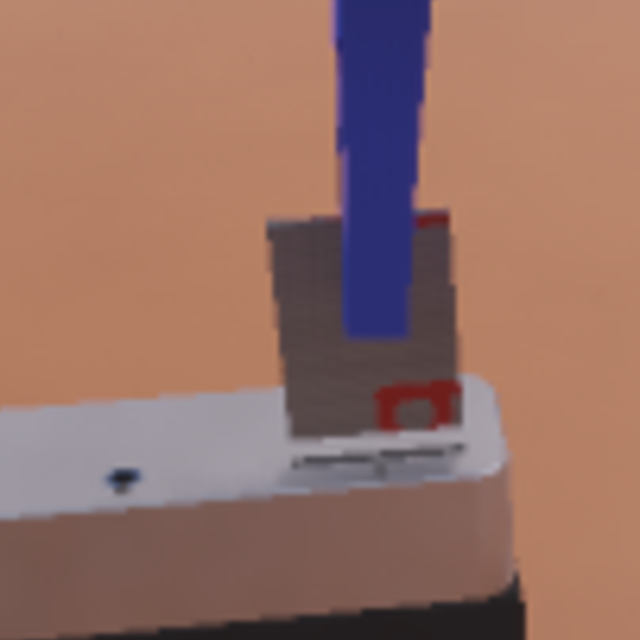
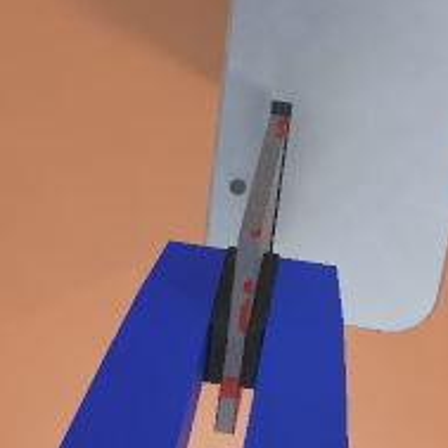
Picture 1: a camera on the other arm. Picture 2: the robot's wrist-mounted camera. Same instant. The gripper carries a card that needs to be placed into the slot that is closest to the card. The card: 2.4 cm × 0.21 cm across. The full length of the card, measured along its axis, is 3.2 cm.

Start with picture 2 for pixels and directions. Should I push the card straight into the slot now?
Yes. It's lined up and straight, so push it straight in.
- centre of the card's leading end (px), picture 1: (376, 431)
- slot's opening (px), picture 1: (378, 455)
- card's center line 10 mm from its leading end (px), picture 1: (371, 366)
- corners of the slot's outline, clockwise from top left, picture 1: (290, 458), (465, 444), (466, 452), (290, 467)
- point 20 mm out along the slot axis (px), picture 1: (367, 325)
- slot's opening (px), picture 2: (270, 191)
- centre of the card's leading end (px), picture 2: (267, 204)
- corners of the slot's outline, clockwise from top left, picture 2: (272, 99), (292, 103), (268, 277), (249, 274)
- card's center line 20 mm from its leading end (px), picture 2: (249, 282)
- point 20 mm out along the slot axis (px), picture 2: (253, 265)
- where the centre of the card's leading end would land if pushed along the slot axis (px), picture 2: (270, 191)
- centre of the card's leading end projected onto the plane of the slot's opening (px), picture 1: (378, 455)
